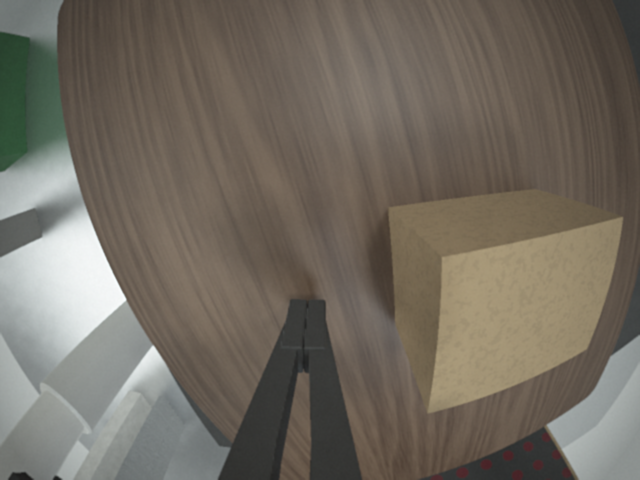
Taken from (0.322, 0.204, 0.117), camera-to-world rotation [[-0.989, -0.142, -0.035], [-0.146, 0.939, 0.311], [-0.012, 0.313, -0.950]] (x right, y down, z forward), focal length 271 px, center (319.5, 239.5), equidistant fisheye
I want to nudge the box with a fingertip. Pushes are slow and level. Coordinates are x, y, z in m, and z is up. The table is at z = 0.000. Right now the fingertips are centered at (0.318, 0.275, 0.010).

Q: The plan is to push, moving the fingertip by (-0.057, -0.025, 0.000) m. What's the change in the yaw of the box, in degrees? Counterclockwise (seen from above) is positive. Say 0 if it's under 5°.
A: 0
